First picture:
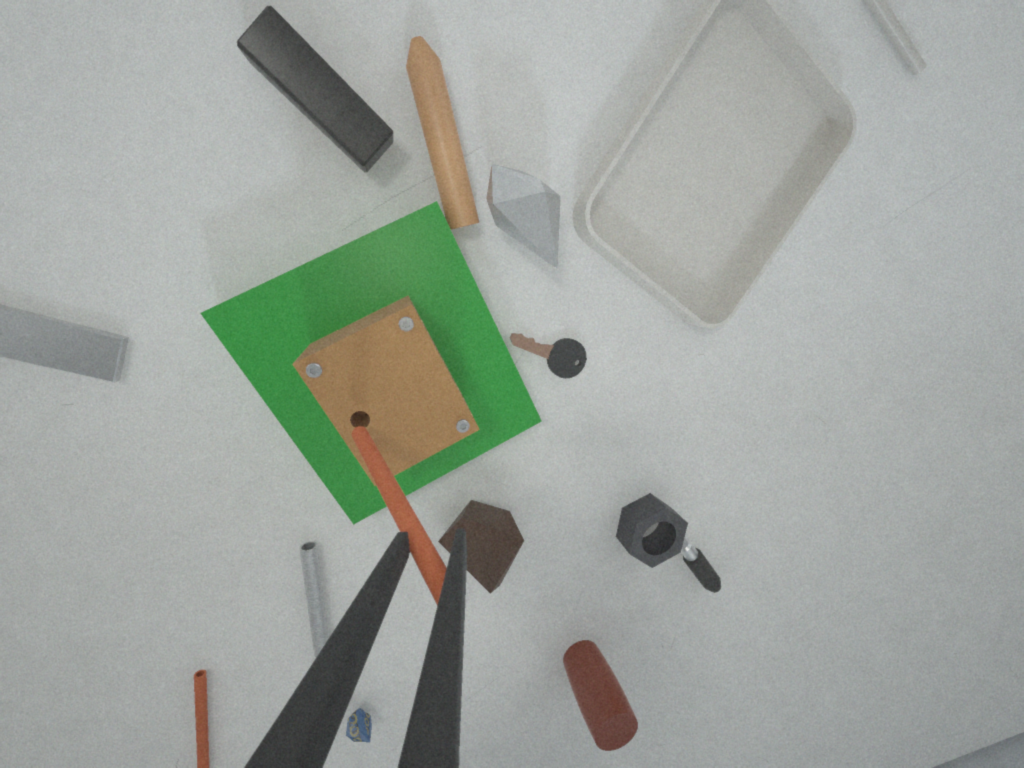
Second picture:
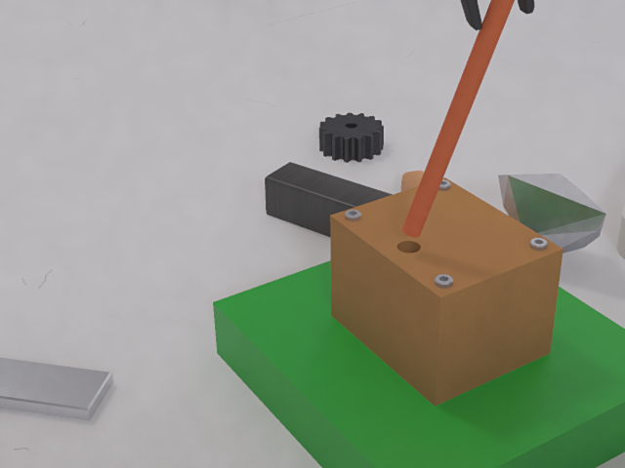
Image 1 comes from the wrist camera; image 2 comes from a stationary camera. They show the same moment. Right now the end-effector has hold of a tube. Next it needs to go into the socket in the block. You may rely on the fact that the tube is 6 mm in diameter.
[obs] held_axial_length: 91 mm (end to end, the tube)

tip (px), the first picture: (359, 433)
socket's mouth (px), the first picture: (360, 420)
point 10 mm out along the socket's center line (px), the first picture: (358, 428)
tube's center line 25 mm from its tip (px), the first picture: (376, 464)
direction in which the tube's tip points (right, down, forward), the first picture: [-0.51, -0.34, 0.79]
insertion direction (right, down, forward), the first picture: [-0.26, -0.26, 0.93]
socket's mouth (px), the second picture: (408, 246)
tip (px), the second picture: (411, 231)
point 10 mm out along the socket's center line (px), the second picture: (409, 219)
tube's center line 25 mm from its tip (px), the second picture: (437, 165)
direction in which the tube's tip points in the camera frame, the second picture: [-0.26, 0.79, 0.55]
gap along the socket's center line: 7.4 mm
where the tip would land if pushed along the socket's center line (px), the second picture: (410, 251)
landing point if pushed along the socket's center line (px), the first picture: (360, 426)
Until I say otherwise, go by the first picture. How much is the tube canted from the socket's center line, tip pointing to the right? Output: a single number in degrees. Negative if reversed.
-16
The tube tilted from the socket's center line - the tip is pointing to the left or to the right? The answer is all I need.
left
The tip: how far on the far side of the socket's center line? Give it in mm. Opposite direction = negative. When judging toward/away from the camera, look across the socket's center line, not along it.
+2.8
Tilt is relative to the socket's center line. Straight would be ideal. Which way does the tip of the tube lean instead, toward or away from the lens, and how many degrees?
Toward the lens, 2°
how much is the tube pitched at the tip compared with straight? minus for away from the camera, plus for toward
+2°
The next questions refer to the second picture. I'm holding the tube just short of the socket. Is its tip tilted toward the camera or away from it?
Away from the camera.
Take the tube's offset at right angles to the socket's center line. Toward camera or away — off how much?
2.8 mm toward the camera.
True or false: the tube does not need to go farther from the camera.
False
